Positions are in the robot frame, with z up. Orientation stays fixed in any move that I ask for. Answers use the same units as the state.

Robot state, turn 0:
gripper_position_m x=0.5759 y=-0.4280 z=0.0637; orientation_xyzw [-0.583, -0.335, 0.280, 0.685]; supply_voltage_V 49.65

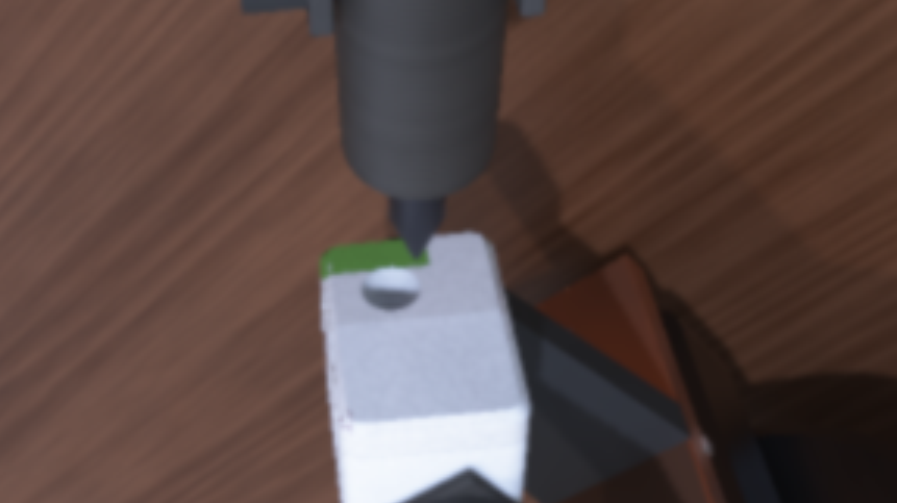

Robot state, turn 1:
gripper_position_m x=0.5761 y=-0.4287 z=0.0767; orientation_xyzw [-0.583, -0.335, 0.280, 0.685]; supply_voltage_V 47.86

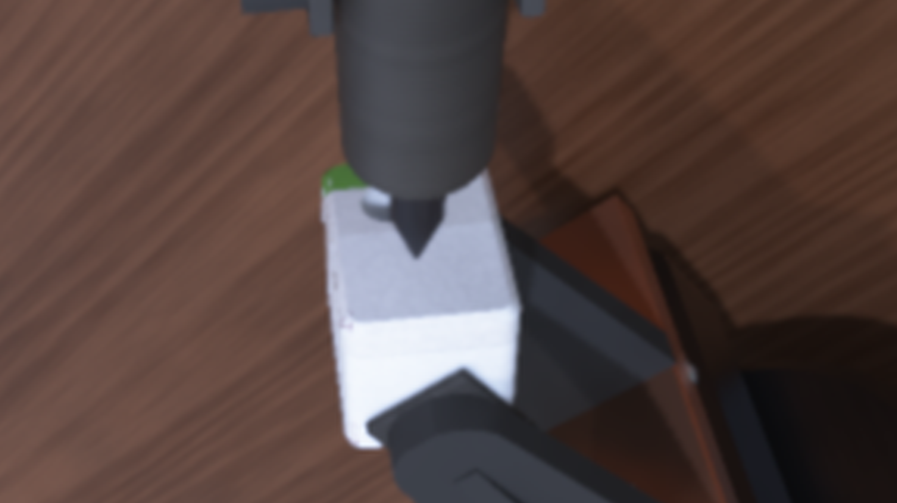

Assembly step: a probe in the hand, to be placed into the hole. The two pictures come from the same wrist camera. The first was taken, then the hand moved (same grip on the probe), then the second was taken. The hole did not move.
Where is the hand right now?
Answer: x=0.5761 y=-0.4287 z=0.0767

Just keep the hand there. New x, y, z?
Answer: x=0.5761 y=-0.4287 z=0.0767
